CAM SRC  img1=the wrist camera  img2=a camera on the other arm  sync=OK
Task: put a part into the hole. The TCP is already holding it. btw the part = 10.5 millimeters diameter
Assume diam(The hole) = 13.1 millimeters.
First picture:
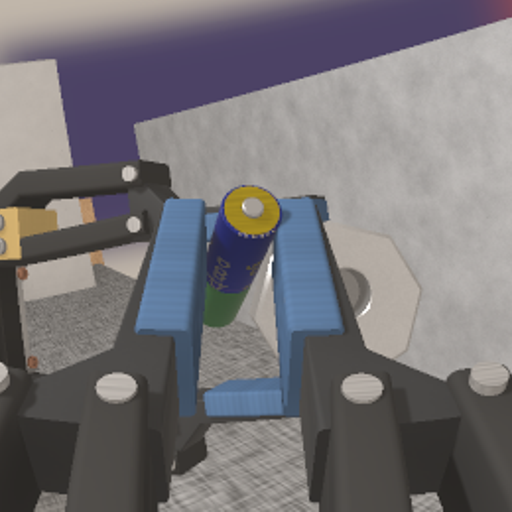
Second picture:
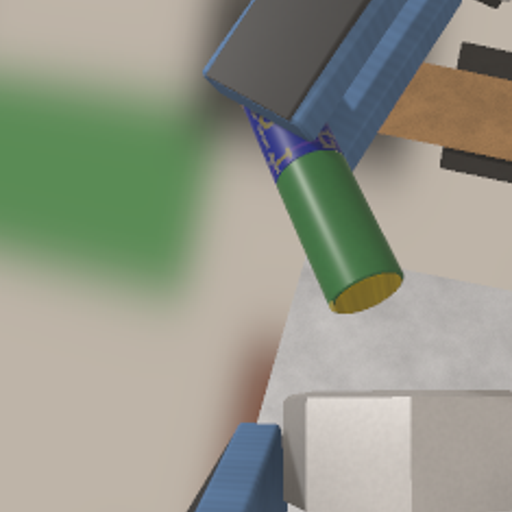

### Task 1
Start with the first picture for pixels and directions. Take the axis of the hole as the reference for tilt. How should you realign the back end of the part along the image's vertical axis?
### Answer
Tilt it down

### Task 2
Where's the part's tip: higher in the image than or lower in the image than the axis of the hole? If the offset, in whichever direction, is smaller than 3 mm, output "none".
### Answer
none

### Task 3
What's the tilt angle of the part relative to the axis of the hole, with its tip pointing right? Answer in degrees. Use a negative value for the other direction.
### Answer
-6.6
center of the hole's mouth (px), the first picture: (345, 294)
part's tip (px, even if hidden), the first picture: (214, 307)
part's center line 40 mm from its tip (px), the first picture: (247, 221)
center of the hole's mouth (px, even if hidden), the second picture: (395, 396)
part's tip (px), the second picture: (368, 294)
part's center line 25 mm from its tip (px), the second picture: (299, 148)
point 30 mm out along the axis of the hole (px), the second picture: (395, 228)
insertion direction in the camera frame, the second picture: [0.00, 0.96, -0.27]
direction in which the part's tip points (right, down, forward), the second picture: [0.42, 0.81, -0.41]
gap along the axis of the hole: 11.6 mm
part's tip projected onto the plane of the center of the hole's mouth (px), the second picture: (368, 385)
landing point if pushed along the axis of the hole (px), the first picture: (213, 303)

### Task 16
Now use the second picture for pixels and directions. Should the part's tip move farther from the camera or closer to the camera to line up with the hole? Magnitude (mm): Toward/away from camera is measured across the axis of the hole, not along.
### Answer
farther, 32.4 mm

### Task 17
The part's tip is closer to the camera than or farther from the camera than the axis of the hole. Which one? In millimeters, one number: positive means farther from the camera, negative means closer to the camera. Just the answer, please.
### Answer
-32.4
